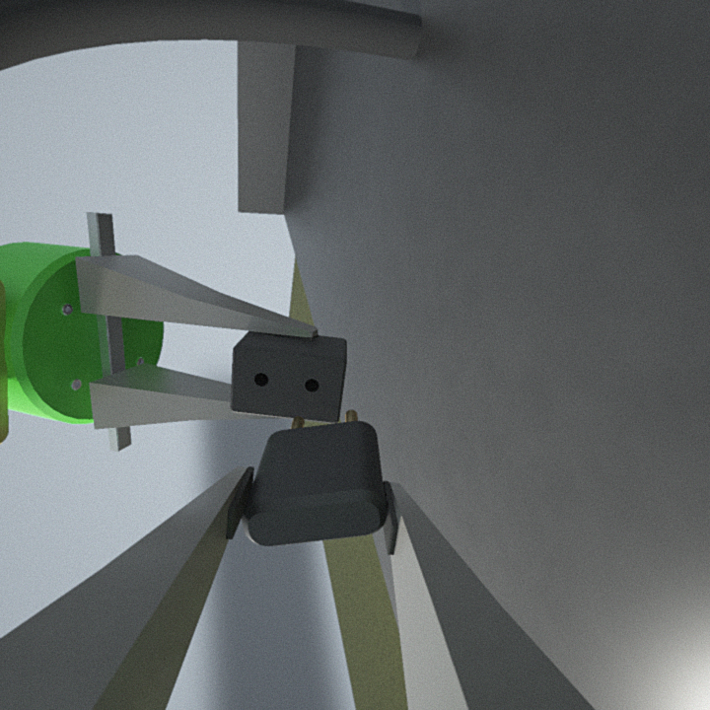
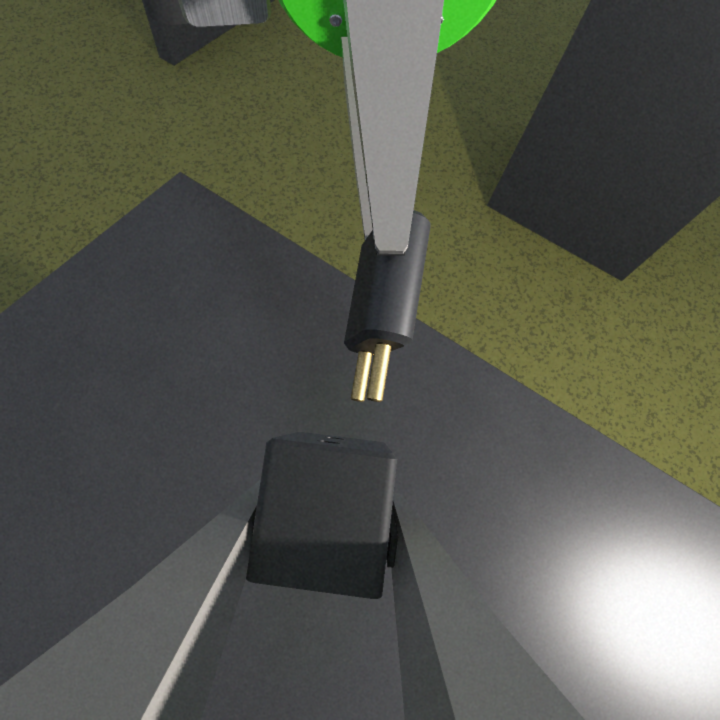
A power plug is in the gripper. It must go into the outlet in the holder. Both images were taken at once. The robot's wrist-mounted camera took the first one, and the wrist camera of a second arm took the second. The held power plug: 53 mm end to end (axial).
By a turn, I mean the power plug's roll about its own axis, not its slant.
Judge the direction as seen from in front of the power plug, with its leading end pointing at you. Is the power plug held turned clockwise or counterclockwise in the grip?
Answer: clockwise
